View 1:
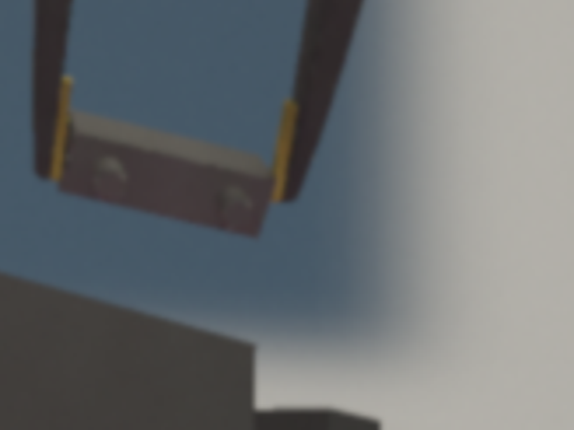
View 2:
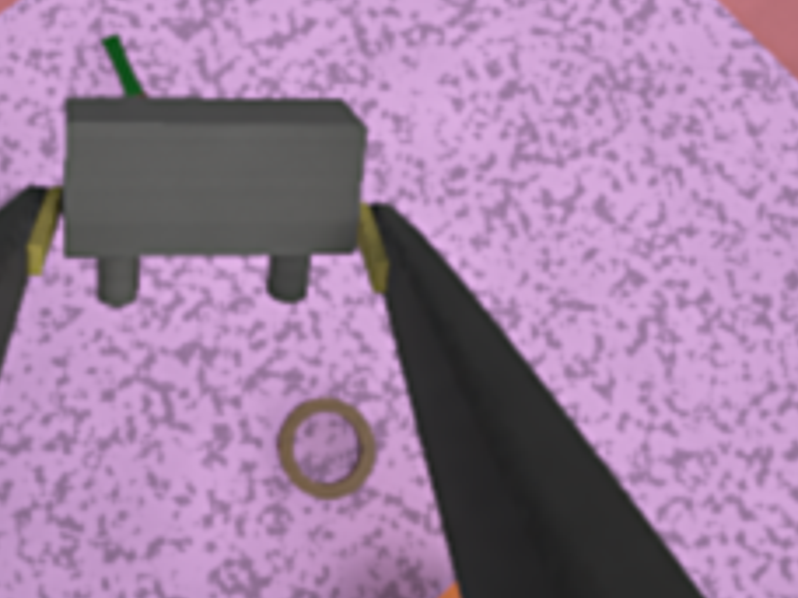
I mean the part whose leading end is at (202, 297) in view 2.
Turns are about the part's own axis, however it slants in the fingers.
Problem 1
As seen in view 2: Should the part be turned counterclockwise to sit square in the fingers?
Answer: no
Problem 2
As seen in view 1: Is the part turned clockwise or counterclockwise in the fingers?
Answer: clockwise
